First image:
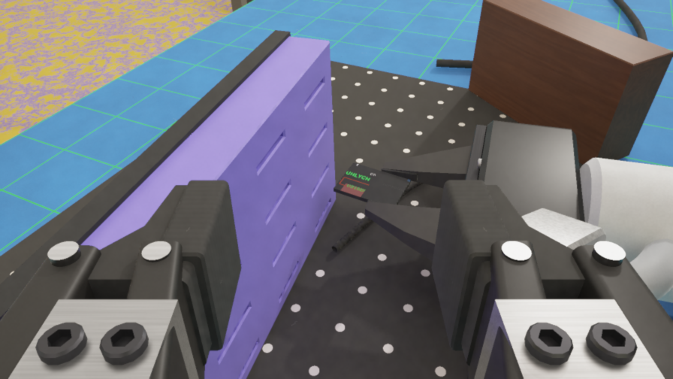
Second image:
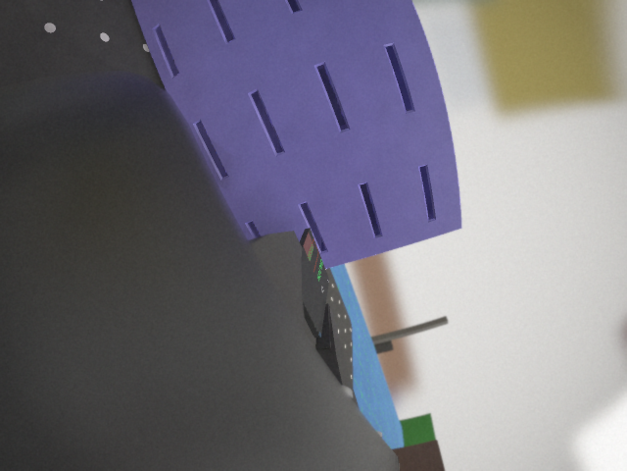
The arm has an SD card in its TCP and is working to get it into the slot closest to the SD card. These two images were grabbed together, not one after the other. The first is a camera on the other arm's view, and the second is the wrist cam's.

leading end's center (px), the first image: (343, 176)
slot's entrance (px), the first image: (320, 179)
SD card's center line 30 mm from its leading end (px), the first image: (398, 194)
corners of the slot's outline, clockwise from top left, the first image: (328, 163), (328, 167), (312, 196), (312, 192)
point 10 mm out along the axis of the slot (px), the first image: (339, 182)
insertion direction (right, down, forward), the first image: [-0.95, -0.18, 0.26]
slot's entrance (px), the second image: (313, 229)
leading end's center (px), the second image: (317, 255)
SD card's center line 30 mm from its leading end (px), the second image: (305, 306)
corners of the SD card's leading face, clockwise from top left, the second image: (304, 228), (310, 227), (329, 278), (324, 279)
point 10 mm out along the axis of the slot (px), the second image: (312, 243)
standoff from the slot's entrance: 10.4 mm
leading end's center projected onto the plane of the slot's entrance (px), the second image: (318, 240)
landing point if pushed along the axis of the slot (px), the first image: (324, 172)
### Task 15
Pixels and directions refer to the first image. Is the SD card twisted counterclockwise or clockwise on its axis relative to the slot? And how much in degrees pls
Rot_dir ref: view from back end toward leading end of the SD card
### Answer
clockwise, 1 degree
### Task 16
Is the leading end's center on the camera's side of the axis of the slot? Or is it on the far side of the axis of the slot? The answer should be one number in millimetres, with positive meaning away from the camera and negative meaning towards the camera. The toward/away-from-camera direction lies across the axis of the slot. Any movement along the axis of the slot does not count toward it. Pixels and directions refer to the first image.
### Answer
4.4
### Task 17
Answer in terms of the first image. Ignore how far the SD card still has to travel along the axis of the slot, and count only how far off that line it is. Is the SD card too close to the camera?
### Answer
No.
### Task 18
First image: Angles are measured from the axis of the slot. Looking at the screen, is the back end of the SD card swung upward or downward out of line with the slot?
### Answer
downward
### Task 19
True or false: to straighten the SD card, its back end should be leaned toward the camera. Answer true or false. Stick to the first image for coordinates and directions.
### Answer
false
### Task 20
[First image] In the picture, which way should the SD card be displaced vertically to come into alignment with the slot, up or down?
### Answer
Down
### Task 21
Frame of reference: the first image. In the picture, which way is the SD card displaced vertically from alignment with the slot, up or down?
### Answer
Up
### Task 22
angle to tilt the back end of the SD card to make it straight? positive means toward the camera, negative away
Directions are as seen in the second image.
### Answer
-6°
